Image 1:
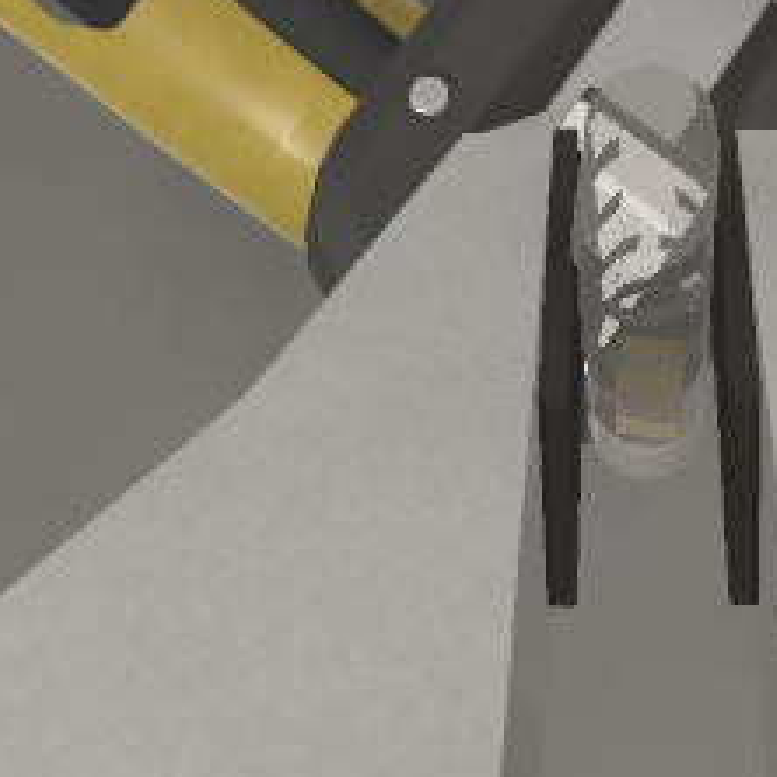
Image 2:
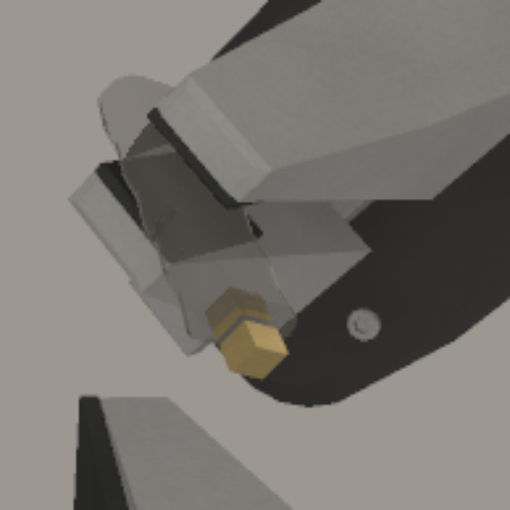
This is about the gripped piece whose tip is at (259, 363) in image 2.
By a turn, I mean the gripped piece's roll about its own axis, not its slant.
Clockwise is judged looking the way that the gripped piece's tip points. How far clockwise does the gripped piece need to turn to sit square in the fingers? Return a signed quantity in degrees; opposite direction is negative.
-6
